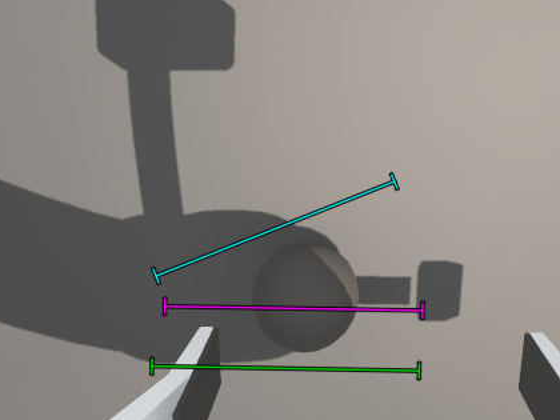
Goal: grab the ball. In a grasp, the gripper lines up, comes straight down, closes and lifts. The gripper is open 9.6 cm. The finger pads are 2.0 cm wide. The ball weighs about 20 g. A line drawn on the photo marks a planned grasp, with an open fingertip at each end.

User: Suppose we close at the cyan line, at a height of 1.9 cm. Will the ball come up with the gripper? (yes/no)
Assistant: no
